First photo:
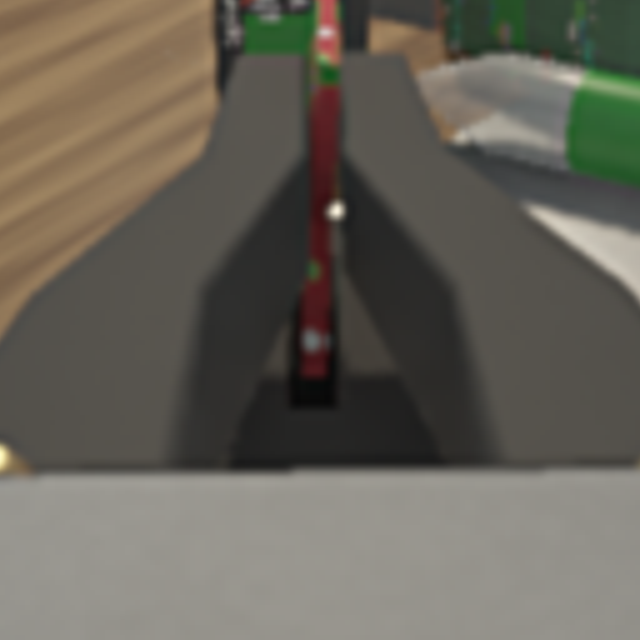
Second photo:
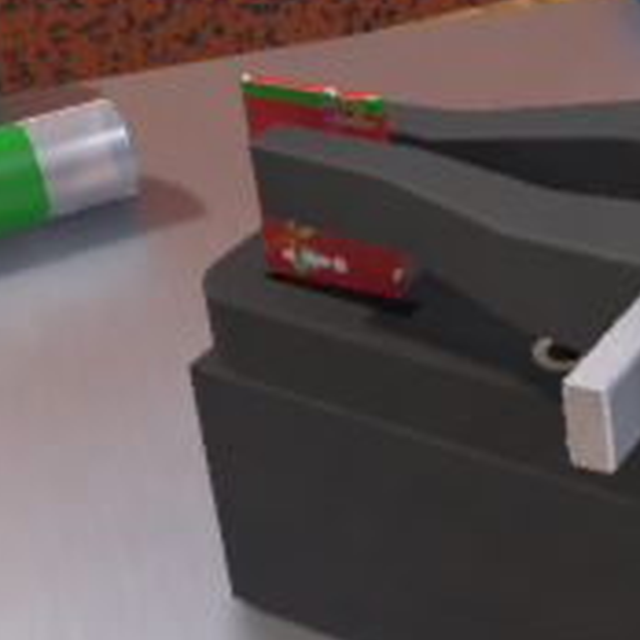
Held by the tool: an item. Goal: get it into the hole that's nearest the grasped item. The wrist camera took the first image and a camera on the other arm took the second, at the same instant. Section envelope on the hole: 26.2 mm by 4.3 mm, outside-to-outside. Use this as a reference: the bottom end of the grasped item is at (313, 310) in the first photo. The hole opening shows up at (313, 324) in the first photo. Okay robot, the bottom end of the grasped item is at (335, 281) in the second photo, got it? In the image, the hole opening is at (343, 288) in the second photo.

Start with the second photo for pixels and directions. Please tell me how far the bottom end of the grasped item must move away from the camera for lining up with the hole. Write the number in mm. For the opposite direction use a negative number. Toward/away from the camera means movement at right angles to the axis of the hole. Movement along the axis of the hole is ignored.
-0.9

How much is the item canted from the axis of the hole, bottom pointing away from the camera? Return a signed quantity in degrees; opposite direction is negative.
-5

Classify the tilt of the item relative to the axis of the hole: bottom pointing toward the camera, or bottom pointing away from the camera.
toward

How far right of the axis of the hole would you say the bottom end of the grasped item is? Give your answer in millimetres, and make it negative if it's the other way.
-1.0

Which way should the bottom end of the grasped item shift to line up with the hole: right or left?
right
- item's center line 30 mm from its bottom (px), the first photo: (326, 39)
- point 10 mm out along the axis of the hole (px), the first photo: (310, 238)
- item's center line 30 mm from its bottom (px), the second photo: (312, 99)
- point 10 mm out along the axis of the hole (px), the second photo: (335, 232)
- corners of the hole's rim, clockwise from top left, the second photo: (265, 275), (282, 262), (422, 301), (406, 315)
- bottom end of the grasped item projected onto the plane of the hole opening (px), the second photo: (336, 286)
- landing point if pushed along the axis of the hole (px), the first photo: (313, 317)

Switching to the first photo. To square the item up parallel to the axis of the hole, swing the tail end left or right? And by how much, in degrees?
left, 4 deg

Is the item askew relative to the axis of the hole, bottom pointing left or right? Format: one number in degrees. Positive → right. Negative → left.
-4
